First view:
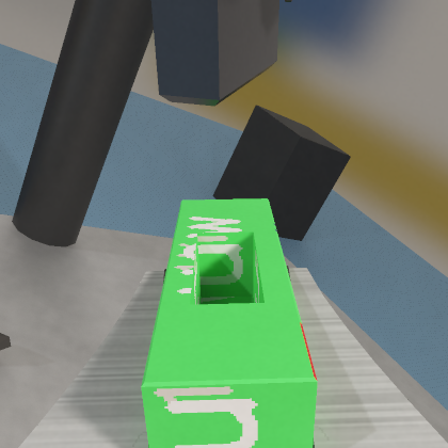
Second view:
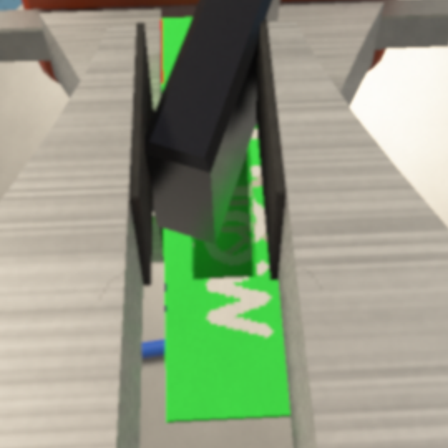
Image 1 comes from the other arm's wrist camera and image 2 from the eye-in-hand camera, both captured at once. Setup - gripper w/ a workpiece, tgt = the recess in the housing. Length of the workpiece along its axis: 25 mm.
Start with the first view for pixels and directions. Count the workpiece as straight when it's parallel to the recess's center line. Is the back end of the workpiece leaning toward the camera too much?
Yes
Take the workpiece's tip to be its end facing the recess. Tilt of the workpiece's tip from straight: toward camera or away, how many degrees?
Away, 7°
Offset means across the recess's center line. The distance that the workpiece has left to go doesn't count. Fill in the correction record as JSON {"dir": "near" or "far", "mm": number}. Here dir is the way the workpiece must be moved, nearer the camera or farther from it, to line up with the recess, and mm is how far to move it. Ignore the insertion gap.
{"dir": "near", "mm": 0.8}
